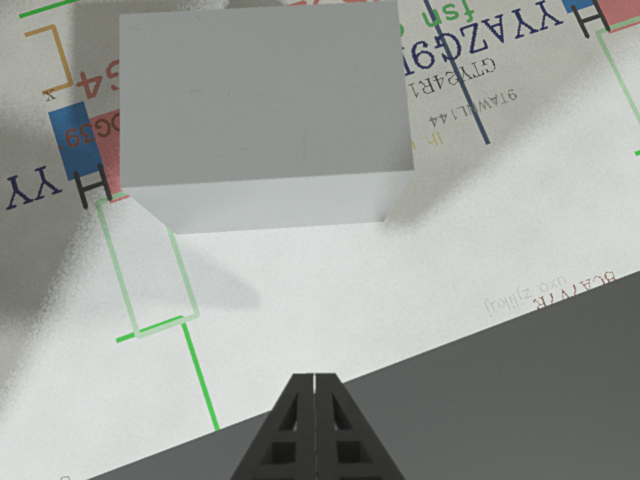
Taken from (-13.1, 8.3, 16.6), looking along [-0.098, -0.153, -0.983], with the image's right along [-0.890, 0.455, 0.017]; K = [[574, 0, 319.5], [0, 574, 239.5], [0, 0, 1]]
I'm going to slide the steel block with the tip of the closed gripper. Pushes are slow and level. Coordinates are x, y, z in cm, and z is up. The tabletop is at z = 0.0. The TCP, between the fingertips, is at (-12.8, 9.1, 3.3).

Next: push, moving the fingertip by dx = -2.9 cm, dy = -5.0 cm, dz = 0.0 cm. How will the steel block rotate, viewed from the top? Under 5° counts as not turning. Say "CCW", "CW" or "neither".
CCW

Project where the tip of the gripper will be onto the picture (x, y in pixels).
(326, 139)

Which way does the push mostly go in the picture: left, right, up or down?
up

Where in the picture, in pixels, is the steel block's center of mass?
(271, 133)
